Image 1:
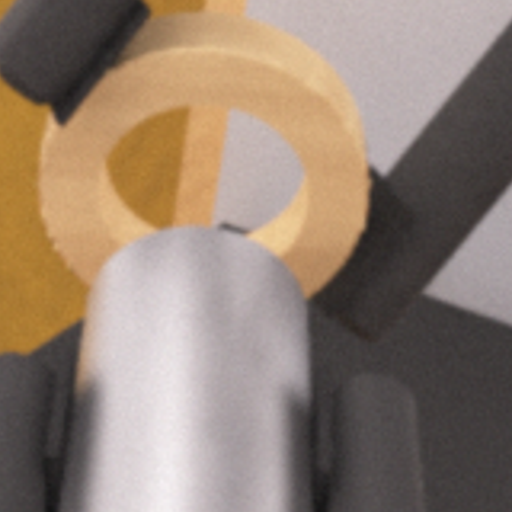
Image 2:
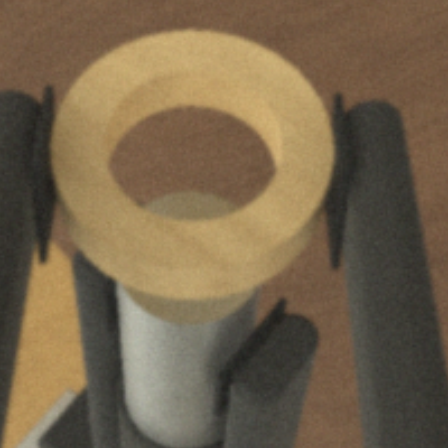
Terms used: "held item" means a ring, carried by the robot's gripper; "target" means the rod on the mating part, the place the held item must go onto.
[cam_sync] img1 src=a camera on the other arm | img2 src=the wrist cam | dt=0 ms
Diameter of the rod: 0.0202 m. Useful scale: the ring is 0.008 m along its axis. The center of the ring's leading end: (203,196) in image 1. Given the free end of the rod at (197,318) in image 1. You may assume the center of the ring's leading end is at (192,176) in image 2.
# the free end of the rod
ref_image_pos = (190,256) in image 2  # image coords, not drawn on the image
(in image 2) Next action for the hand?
It's lined up and straight, so guide it straight on.

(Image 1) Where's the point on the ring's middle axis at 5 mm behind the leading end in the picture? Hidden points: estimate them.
(205,170)

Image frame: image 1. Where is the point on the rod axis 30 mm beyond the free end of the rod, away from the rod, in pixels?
(206,151)

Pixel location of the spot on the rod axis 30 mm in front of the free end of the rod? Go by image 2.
(193,137)

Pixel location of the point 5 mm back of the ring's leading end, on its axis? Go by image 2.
(192,155)

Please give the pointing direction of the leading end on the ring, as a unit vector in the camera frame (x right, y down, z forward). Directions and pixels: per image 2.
[-0.06, 0.58, 0.81]

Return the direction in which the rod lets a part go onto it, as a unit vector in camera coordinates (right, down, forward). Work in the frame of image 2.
[-0.06, 0.58, 0.81]

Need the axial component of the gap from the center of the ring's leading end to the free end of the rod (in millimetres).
21 mm

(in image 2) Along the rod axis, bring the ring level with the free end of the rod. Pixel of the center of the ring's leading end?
(190,256)

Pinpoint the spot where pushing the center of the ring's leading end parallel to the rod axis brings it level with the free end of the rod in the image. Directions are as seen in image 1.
(197,318)
